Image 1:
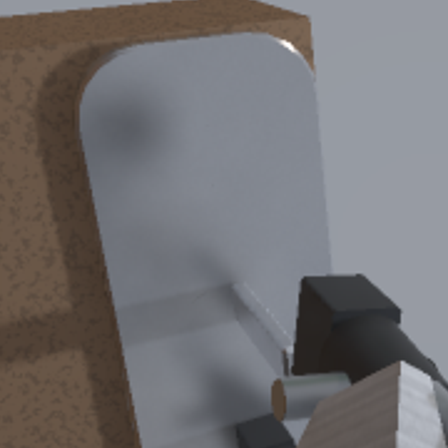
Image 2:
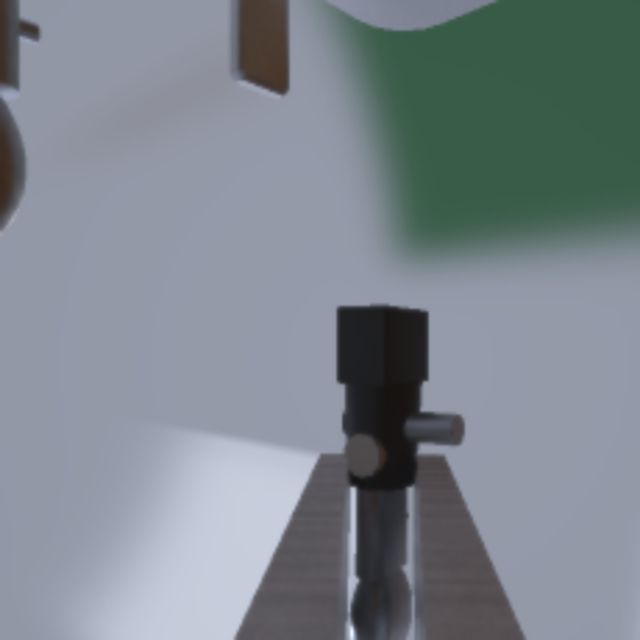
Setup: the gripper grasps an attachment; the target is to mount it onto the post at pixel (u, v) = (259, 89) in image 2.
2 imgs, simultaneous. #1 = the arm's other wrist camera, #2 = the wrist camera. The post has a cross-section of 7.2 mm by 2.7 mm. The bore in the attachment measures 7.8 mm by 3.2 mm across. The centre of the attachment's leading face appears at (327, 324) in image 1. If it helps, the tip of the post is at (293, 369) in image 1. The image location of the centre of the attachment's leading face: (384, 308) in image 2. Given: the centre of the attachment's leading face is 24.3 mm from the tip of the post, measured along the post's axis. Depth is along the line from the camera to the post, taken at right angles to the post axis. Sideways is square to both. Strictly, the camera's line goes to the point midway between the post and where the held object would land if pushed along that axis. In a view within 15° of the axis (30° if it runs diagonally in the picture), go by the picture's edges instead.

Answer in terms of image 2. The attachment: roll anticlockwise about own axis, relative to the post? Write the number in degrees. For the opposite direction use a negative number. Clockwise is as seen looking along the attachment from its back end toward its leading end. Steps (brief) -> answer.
Across its leading end, its midline runs from (360, 309) to (409, 307)
Matched to the post, that would run from (363, 309) to (406, 307)
So it's rolled about 11° clockwise
Answer: -11
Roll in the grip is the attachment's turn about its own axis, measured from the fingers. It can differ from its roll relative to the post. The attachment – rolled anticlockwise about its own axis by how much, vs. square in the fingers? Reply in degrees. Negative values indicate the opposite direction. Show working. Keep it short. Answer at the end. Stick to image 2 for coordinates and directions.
Across its leading end, its midline runs from (360, 309) to (409, 307)
Square in the fingers, that would run from (355, 308) to (413, 308)
So it's rolled about 30° anticlockwise
Answer: 30
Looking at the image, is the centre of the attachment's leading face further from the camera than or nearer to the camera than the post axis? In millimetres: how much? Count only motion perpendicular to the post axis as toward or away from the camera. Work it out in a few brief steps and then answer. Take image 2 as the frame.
Image 2: leading end at (384, 308), post at (259, 89)
Image 1: leading end at (327, 324), post at (293, 369)
Let g be the gap along the axis, d the offset away from image 2's camera, and s the offset to the right in image 2
s ≈ 15.7 mm
In image 2 it looks 26.0 mm out along the axis: 0.93 g + 0.37 d - 0.04 s = 26.0
In image 1 it looks 6.1 mm across the axis (right is positive): 0.96 d - 0.28 s = 6.1
Solving: g = 24.3 mm, d = 10.9 mm
Answer: Further, 10.9 mm
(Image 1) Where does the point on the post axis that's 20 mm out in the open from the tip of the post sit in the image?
(346, 436)
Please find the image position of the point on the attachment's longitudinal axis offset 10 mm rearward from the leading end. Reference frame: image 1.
(361, 362)
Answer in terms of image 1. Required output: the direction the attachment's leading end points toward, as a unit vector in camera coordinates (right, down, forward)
[-0.46, -0.33, 0.82]
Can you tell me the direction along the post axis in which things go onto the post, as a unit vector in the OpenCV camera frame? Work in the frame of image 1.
[-0.47, -0.32, 0.82]
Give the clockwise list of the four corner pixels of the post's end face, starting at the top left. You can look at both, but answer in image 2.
(234, 83), (241, 79), (283, 96), (276, 99)
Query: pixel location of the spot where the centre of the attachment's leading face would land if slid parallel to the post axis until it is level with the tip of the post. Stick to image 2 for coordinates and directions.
(386, 129)
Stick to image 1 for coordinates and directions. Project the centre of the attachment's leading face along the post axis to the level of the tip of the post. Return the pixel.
(261, 255)
